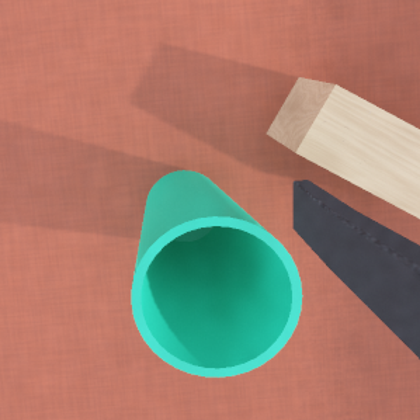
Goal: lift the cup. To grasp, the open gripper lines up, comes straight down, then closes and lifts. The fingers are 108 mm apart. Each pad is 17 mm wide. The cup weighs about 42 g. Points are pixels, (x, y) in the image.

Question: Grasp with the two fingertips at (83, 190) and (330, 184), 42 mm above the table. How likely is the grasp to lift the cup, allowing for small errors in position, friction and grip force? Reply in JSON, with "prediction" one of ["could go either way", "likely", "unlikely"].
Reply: {"prediction": "unlikely"}
